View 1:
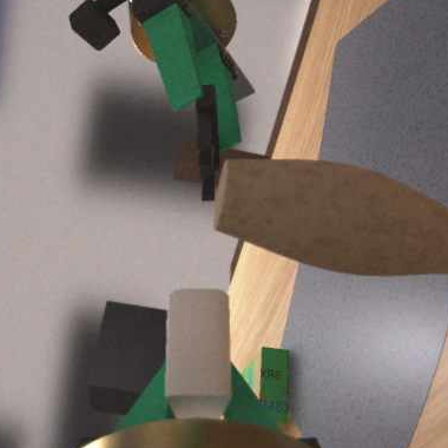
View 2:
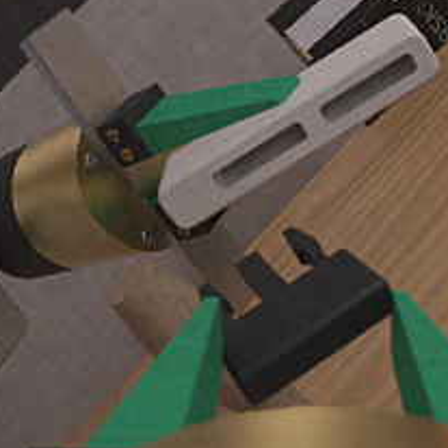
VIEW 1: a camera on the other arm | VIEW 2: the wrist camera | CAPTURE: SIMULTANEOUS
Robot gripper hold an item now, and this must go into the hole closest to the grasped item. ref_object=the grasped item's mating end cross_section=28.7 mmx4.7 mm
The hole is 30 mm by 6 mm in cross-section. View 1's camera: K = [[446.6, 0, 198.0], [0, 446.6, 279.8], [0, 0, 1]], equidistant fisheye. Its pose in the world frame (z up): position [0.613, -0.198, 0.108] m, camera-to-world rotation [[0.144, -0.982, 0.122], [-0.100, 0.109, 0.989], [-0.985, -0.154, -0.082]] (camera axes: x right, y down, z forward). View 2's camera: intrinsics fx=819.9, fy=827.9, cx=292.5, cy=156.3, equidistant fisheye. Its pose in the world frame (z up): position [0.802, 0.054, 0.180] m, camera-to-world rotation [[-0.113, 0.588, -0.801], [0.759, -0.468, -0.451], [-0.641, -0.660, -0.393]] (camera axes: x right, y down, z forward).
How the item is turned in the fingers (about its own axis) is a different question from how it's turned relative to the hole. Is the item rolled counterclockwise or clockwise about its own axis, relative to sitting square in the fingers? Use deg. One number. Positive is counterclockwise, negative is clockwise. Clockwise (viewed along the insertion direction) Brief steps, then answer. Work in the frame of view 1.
Across its tip, its midline runs from x=199, y=173 to x=212, y=172
Square in the fingers, that would run from x=200, y=175 to x=211, y=170
So it's rolled about 27° counterclockwise
Answer: 27
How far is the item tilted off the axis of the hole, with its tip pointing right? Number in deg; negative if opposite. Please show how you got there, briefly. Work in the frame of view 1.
Tip at x=205, y=173
30 mm back along its center line: x=208, y=132
If it were straight, that would be at x=204, y=113
The difference has a component of 3.2 px right
At about 2.47 px/mm, that's 3.2 / 2.47 = 1.3 mm
Its tail end leans asin(1.3 / 30) = 2° that way, so its tip points left
Answer: -2
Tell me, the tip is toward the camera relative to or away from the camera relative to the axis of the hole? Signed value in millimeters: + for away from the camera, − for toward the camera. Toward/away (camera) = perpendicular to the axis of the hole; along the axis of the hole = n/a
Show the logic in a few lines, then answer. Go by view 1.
View 1: tip at x=205, y=173, hole at x=197, y=326
View 2: tip at x=249, y=265, hole at x=259, y=156
Let g be the gap along the axis, d the offset away from view 1's camera, and s the offset to the right in view 1
s ≈ 2.9 mm
In view 1 it looks 54.5 mm out along the axis: 0.96 g - 0.29 d = 54.5
In view 2 it looks -2.5 mm across the axis (right is positive): 0.84 d + 0.54 s = -2.5
Solving: g = 55.3 mm, d = -4.8 mm
Answer: -4.8
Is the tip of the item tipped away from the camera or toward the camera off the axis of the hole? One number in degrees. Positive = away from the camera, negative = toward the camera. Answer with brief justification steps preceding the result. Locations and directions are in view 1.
Tip at x=205, y=173
30 mm back along its center line: x=208, y=132
If it were straight, that would be at x=204, y=113
The difference has a component of 16.0 px away from the camera
At about 1.66 px/mm, that's 16.0 / 1.66 = 9.6 mm
Its tail end leans asin(9.6 / 30) = 19° that way, so its tip points toward the camera
Answer: -19
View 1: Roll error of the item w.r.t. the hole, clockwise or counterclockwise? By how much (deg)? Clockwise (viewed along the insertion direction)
5° clockwise
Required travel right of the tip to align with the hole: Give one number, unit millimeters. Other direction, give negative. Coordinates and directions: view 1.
-2.9
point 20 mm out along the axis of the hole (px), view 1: x=197, y=268
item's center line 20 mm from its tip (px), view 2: x=277, y=296
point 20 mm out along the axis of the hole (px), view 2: x=259, y=183
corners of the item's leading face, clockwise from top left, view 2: x=196, y=288, x=292, y=225, x=301, y=241, x=206, y=304
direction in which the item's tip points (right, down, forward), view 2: [-0.33, -0.20, 0.92]
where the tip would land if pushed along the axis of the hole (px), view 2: x=251, y=172
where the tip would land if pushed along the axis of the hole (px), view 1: x=206, y=321
